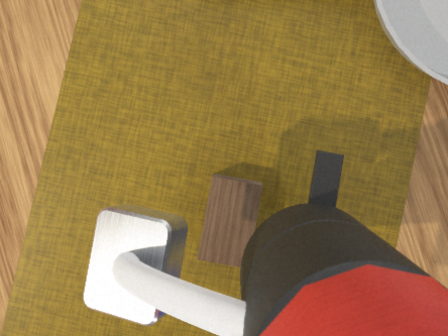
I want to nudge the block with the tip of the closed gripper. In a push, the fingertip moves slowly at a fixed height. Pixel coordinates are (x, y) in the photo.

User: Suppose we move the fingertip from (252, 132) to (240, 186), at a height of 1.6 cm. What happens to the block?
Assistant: It slides along with almost no turn.
